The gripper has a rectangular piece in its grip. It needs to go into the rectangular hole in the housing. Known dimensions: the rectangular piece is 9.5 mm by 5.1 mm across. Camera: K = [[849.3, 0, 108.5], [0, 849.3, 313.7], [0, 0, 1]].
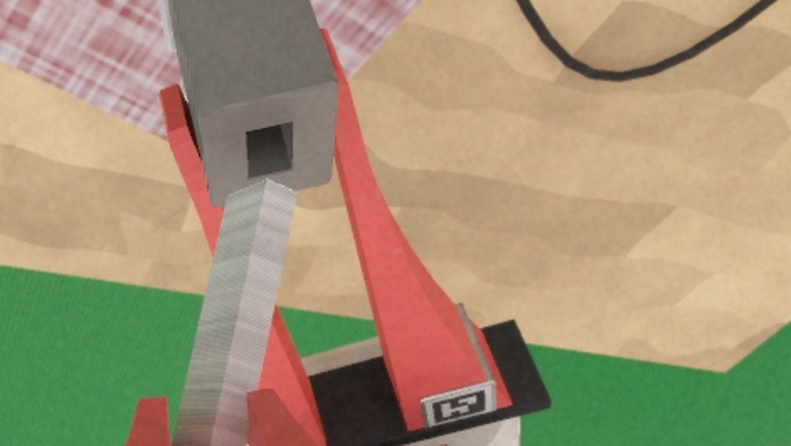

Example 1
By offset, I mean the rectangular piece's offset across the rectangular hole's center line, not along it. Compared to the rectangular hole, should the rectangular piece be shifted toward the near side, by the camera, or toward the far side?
Toward the far side, 2 mm.

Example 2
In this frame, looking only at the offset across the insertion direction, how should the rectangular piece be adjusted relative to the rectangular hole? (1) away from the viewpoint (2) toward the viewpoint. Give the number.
1

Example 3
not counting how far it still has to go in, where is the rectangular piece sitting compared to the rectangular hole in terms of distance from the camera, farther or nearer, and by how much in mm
nearer, 2 mm

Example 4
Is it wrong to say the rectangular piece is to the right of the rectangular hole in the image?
Yes

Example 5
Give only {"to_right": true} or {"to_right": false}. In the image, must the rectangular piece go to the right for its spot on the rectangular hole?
{"to_right": true}

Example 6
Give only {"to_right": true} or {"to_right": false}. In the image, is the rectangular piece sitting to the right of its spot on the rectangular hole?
{"to_right": false}

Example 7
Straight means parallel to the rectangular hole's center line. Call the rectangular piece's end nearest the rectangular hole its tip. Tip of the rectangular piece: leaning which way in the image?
Right

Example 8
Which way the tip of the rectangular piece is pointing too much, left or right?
It points too much to the right.

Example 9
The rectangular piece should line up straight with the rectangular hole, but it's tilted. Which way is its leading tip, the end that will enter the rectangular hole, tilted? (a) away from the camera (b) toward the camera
b

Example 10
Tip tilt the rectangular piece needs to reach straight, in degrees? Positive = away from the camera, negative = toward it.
+9°

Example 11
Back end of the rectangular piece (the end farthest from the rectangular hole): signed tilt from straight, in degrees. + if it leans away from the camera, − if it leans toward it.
9°

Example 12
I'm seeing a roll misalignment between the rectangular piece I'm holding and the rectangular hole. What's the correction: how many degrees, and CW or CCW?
37° CCW

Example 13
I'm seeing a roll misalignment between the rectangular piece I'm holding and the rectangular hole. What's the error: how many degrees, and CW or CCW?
37° CW
